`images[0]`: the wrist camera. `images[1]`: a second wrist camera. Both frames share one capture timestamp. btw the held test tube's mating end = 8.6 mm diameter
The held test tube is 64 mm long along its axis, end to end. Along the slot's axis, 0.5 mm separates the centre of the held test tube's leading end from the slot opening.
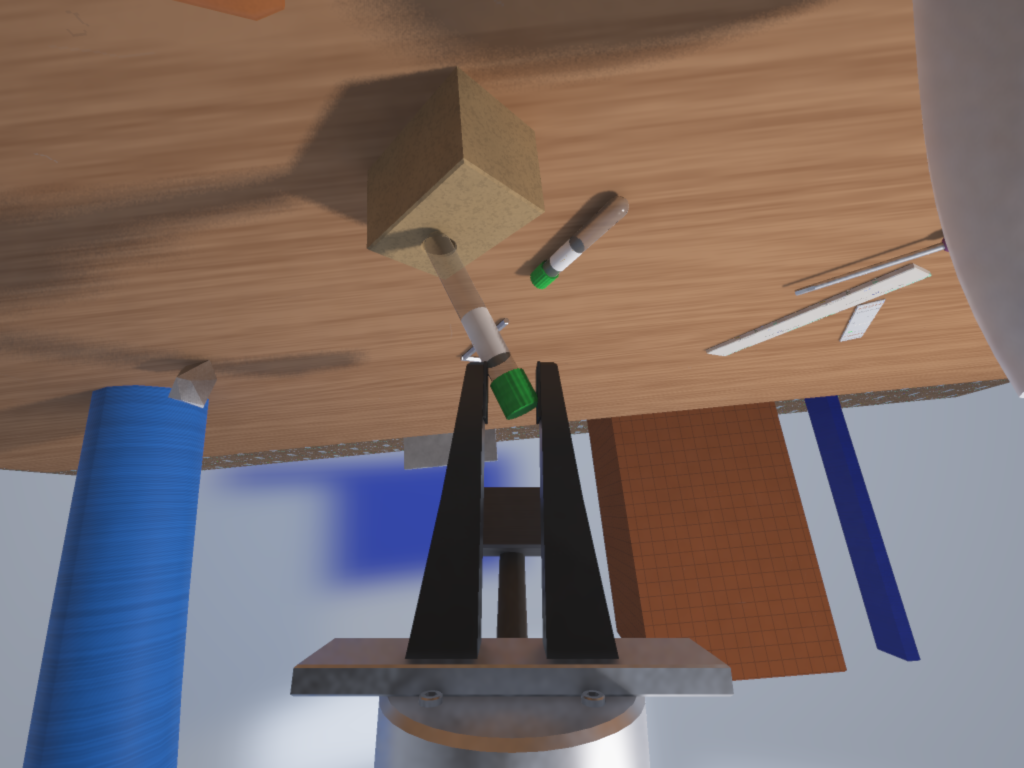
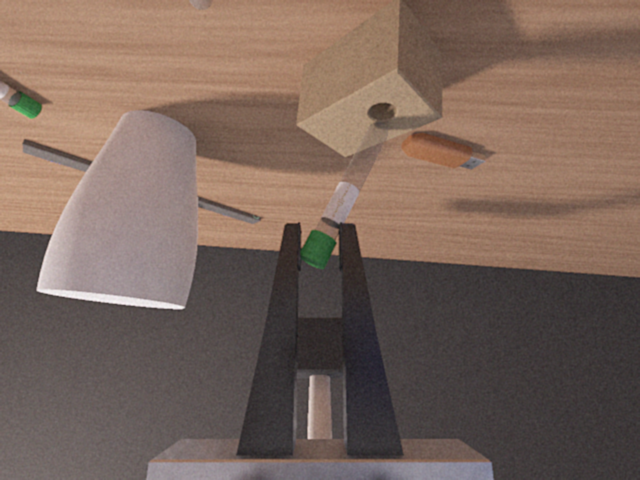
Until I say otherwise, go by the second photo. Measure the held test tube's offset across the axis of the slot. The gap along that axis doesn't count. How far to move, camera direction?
7.1 mm toward the camera.

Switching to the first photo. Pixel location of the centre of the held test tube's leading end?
[432, 235]

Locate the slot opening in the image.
[439, 247]

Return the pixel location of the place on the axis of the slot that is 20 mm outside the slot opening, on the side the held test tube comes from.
[441, 300]

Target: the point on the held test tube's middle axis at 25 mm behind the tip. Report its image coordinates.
[465, 298]

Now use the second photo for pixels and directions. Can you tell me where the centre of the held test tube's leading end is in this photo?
[381, 125]

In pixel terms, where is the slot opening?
[382, 112]

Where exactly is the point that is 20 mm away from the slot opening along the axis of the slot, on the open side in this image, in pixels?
[380, 158]

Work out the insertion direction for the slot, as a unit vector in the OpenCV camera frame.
[0.09, -0.96, 0.28]

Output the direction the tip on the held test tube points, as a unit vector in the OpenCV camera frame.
[0.45, -0.86, 0.25]

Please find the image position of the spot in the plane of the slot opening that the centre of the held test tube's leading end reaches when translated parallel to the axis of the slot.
[381, 124]

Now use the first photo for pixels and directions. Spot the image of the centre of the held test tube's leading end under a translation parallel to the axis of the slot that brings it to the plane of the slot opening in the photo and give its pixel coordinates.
[432, 234]

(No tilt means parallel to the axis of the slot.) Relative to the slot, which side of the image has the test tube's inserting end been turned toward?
Left

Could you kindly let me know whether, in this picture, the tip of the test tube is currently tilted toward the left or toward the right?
The tip is tilted toward the left.
